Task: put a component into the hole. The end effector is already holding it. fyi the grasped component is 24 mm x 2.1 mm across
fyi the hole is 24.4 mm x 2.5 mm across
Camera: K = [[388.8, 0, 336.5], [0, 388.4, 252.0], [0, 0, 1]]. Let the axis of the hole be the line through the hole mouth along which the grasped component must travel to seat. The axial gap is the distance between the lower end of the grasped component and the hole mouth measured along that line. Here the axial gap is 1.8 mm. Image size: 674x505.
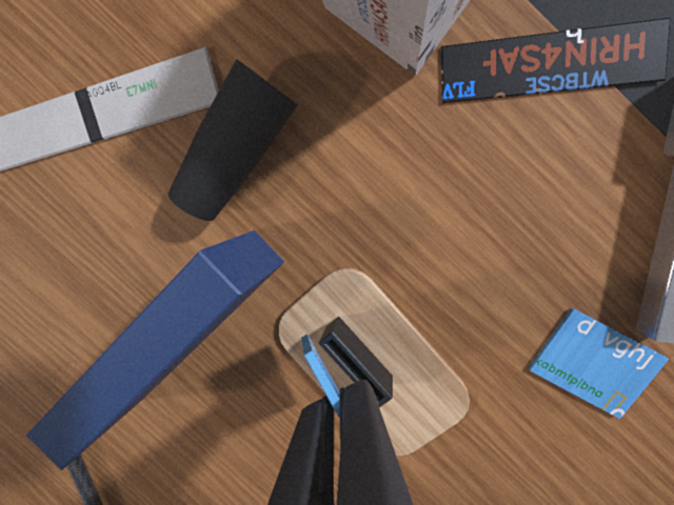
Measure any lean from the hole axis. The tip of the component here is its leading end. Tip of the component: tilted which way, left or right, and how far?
10° to the left
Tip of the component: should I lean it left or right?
Right.
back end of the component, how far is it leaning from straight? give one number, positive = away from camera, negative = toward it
-20°
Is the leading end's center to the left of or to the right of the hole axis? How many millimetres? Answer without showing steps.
9 mm left
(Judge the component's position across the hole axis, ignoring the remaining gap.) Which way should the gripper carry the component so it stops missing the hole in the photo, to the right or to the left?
It should carry it to the right.
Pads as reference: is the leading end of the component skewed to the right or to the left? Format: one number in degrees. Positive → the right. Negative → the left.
-18
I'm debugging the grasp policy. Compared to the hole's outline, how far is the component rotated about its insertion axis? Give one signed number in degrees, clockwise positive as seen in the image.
12°
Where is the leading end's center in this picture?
(323, 369)
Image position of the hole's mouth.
(355, 371)
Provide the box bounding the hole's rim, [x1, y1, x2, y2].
[325, 339, 384, 402]
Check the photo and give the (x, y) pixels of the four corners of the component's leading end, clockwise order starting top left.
(301, 337), (307, 333), (345, 402), (339, 406)
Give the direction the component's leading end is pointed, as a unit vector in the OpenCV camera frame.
[-0.11, 0.09, 0.99]
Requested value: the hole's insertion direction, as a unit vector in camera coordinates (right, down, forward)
[0.15, -0.19, 0.97]
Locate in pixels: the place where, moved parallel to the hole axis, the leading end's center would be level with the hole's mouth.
(324, 367)
